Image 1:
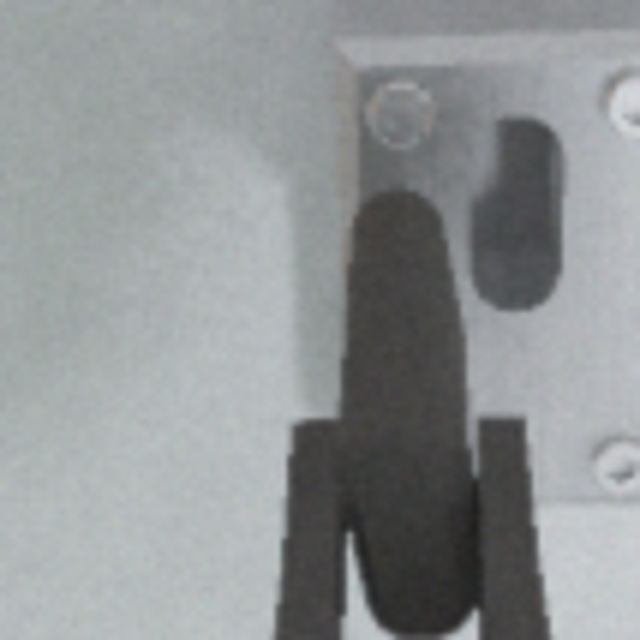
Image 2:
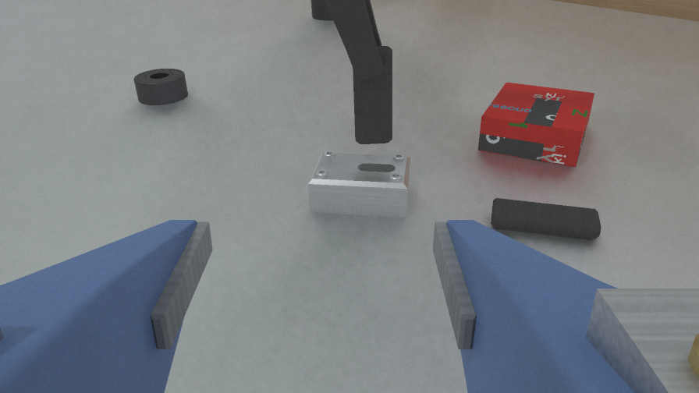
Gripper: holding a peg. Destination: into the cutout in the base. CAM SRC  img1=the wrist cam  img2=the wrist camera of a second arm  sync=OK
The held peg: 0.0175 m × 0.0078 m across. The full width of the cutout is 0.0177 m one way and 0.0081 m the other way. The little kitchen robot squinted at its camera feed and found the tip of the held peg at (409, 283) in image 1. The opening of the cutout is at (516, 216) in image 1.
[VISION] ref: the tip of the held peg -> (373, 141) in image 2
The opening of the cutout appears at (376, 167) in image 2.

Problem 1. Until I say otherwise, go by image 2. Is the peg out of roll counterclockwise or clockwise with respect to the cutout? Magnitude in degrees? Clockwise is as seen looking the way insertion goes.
counterclockwise, 10°

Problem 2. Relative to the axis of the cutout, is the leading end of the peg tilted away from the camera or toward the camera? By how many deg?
toward, 1°

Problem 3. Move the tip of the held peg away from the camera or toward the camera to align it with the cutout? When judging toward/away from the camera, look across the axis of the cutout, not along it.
toward

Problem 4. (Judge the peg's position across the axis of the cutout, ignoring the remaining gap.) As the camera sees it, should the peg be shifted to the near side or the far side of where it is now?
the near side

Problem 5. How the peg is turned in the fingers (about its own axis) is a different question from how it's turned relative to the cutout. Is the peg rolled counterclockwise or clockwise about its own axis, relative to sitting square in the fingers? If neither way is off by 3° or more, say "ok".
counterclockwise

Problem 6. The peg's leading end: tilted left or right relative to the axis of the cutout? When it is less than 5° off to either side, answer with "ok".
ok

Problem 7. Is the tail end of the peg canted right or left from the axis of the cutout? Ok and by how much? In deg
left, 1°
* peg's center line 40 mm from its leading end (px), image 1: (408, 514)
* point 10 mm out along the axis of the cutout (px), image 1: (522, 259)
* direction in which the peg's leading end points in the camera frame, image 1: [0.04, -0.58, 0.81]
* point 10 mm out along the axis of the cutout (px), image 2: (376, 148)
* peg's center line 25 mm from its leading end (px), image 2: (372, 90)
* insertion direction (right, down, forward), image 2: [0.02, 0.86, 0.50]
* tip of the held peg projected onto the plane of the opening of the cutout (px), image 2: (373, 158)
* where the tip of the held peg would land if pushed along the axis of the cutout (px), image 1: (408, 244)

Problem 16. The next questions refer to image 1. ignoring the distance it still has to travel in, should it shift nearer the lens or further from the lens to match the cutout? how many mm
nearer the lens, 1.5 mm
